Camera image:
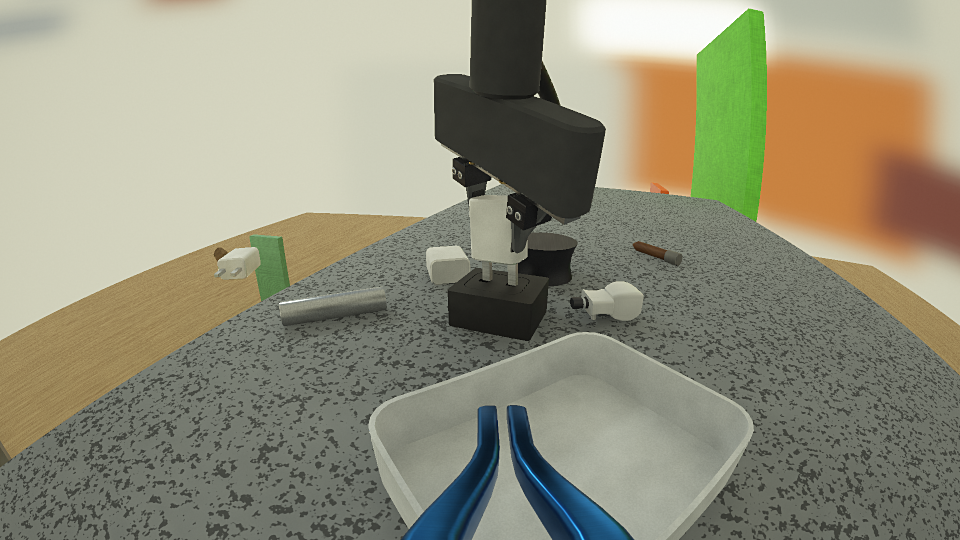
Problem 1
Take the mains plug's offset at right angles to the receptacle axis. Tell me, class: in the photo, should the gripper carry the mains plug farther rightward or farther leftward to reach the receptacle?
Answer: It should carry it farther leftward.

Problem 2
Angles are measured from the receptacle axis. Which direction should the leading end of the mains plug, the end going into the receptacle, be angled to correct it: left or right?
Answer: left

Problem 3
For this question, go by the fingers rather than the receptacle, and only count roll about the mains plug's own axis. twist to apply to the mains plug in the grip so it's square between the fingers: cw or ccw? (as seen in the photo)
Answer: cw

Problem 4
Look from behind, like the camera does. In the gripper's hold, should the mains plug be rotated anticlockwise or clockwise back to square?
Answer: It should be rotated clockwise by 21 degrees.

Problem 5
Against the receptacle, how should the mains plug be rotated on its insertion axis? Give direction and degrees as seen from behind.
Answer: Anticlockwise 11°

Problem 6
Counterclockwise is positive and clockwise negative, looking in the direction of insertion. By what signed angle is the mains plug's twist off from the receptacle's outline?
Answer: -11°

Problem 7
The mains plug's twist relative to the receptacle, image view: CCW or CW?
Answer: CW
